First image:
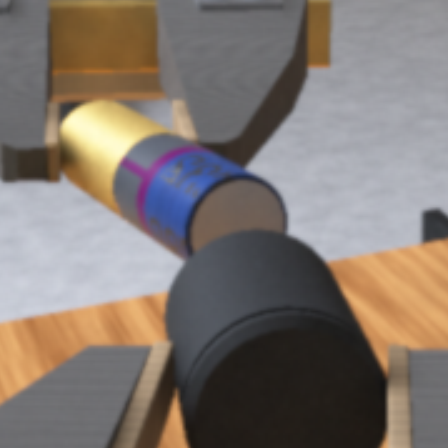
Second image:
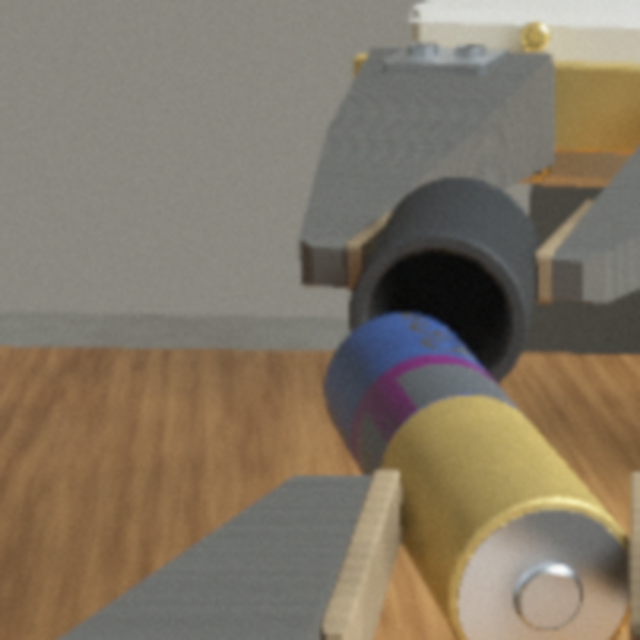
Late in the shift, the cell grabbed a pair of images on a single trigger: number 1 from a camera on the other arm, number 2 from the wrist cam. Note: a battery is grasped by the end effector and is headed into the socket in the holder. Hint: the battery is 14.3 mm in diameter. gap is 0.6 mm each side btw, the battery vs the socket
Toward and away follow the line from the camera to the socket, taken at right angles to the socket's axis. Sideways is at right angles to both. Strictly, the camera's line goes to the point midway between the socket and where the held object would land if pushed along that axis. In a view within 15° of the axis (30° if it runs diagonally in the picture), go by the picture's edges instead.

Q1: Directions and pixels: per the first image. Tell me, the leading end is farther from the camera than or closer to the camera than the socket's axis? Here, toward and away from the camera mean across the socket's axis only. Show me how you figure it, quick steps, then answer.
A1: The first image: leading end at (238, 229), socket at (253, 313)
The second image: leading end at (397, 385), socket at (437, 320)
Let g be the gap along the axis, d the offset away from the first image's camera, and s the offset to the right in the first image
s ≈ 1.6 mm
In the first image it looks 10.6 mm out along the axis: 0.35 g - 0.93 d + 0.01 s = 10.6
In the second image it looks 7.0 mm out along the axis: 0.3 g + 0.95 d + 0.02 s = 7.0
Solving: g = 27.0 mm, d = -1.2 mm
Answer: Closer

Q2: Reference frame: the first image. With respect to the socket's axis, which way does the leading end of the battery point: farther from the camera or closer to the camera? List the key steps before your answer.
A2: Leading end at (238, 229)
50 mm back along its center line: (100, 146)
If it were straight, that would be at (204, 139)
The difference has a component of 31.9 px closer to the camera
At about 6.32 px/mm, that's 31.9 / 6.32 = 5.0 mm
Its rear end leans asin(5.0 / 50) = 6° that way, so its leading end points farther from the camera
Answer: Farther

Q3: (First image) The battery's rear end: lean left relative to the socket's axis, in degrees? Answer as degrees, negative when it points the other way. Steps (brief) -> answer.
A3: Leading end at (238, 229)
50 mm back along its center line: (100, 146)
If it were straight, that would be at (204, 139)
The difference has a component of 99.4 px left
At about 6.52 px/mm, that's 99.4 / 6.52 = 15.2 mm
Its rear end leans asin(15.2 / 50) = 18° that way, so its leading end points right
Answer: +18

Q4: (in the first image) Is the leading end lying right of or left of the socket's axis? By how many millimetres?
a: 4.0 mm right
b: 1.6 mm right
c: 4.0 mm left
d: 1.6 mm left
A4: b
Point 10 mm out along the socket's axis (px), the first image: (243, 284)
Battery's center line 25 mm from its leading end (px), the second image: (461, 474)
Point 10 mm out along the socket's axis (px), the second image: (428, 348)
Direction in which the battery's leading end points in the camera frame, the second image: [-0.32, -0.31, 0.90]
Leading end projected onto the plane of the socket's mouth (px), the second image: (426, 306)
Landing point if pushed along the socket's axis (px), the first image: (264, 299)

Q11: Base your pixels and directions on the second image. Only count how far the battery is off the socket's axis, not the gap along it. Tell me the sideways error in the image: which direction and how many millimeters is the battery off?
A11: Left, 1.7 mm

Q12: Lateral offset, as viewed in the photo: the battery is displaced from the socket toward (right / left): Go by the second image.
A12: Left
